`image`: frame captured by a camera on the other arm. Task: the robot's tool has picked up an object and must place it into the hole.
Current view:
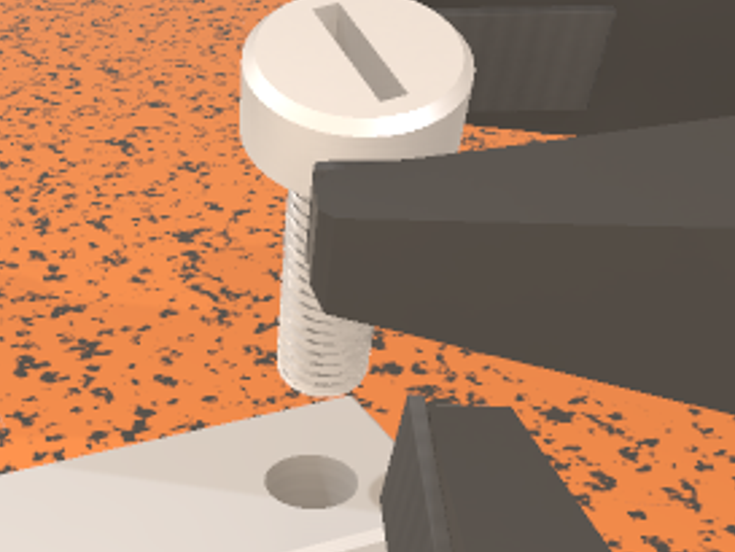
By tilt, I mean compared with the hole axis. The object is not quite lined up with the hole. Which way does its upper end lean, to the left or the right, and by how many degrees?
To the right, 3.0°

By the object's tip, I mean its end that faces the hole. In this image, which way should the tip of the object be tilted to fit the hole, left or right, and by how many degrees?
Right, 3.0 degrees

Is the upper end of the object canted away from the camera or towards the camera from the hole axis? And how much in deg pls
19.7° towards

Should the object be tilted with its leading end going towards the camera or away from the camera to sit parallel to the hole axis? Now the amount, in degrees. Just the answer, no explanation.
19.7° towards

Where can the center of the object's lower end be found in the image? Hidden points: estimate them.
x=321, y=364

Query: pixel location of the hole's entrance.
x=311, y=481

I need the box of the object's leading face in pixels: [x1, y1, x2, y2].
[276, 330, 366, 399]

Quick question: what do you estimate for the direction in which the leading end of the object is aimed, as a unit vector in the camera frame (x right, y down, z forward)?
[0.01, 0.59, 0.81]

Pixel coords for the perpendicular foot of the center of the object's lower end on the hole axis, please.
x=315, y=364

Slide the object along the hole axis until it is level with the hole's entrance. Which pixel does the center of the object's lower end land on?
x=317, y=481

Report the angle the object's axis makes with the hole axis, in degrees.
19.9
